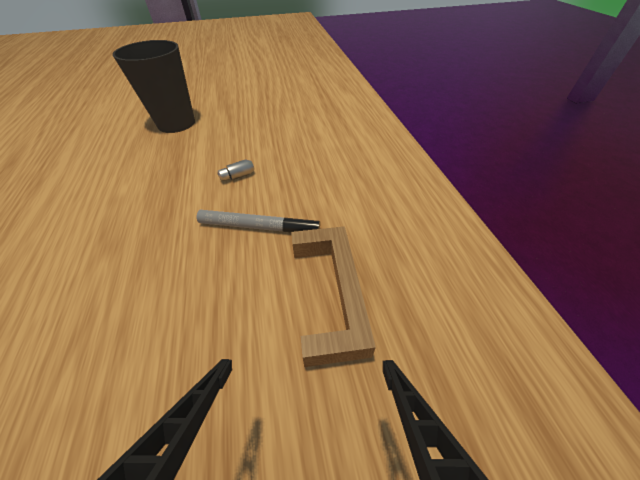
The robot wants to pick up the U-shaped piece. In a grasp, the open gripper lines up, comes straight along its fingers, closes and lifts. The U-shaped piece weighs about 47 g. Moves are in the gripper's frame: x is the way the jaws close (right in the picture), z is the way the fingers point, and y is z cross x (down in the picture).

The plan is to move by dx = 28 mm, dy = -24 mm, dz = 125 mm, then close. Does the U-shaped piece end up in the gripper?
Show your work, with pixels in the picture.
Open fingertips: [301, 263] and [387, 263]
Their height above the table: 22 mm
Way in: clear.
The fingers overlap it by 5 mm from their tips.
Width at the pads: 16 mm
Once gripped, the pads press on it about 10° from head-on.
Weight: about 47 g
Center of mass: [336, 286]
The pads can hold that.
Answer: Yes
